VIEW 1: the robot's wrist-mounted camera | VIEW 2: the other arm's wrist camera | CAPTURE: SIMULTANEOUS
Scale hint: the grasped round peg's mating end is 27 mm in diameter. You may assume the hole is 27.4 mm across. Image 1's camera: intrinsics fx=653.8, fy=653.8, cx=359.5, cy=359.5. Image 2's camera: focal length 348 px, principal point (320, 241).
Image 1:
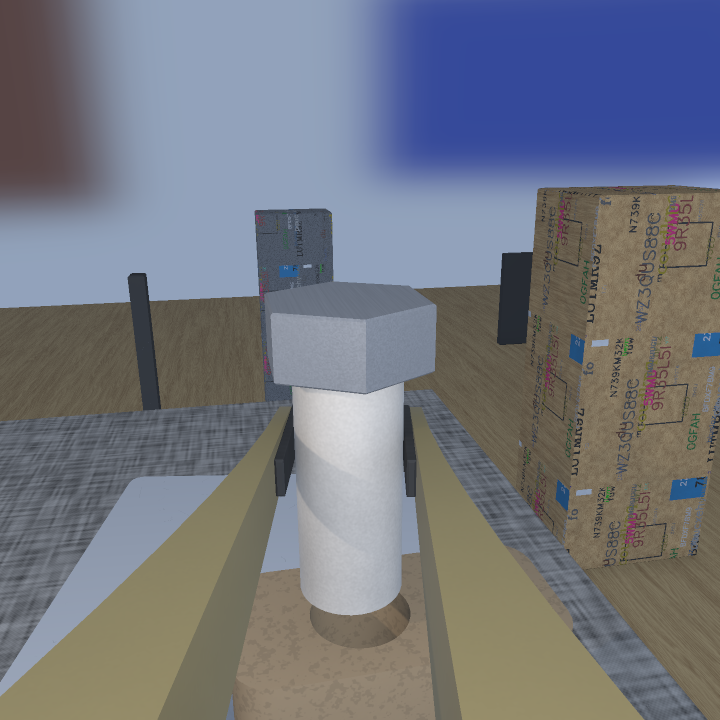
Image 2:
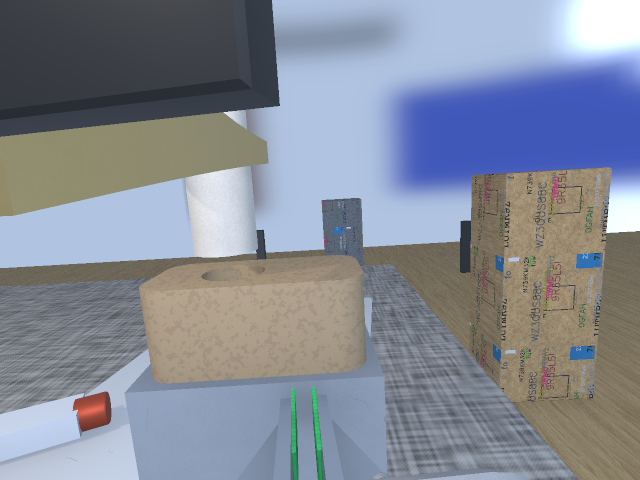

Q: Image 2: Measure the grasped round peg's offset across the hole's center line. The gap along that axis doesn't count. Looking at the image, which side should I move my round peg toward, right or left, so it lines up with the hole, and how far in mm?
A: Right, 2 mm
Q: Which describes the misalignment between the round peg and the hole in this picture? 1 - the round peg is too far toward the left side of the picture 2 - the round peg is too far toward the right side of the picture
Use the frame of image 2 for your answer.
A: 1
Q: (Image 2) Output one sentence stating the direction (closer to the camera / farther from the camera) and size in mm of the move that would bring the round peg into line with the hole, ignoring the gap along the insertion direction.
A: Move it 1 mm closer to the camera.
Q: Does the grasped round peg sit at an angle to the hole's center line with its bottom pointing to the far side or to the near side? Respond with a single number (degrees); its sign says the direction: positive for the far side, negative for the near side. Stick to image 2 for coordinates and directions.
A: 0
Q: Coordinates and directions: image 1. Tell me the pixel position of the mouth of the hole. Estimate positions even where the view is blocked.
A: (360, 611)
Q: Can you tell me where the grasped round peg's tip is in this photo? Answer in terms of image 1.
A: (350, 581)
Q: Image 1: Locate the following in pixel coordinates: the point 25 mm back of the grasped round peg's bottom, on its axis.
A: (349, 498)
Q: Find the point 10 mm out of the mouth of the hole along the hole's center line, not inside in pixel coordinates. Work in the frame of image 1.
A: (359, 580)
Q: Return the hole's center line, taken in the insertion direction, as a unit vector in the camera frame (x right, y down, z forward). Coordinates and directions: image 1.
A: [0.01, 0.95, 0.31]
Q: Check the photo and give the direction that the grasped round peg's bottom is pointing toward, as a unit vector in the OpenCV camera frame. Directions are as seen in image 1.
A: [0.01, 0.95, 0.31]
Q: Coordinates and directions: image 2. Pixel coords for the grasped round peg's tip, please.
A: (226, 250)
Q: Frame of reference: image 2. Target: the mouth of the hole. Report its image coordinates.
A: (233, 272)
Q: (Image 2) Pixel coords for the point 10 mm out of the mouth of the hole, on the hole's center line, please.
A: (231, 250)
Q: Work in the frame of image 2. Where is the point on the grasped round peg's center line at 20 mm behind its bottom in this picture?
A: (221, 204)
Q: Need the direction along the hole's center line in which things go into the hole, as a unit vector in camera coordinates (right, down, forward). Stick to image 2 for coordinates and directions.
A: [0.06, 0.98, 0.17]
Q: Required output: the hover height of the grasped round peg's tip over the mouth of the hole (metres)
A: 0.010
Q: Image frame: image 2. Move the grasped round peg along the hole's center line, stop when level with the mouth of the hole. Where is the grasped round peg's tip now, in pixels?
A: (229, 272)
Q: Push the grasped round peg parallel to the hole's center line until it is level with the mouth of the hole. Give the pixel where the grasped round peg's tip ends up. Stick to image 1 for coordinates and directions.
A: (351, 611)
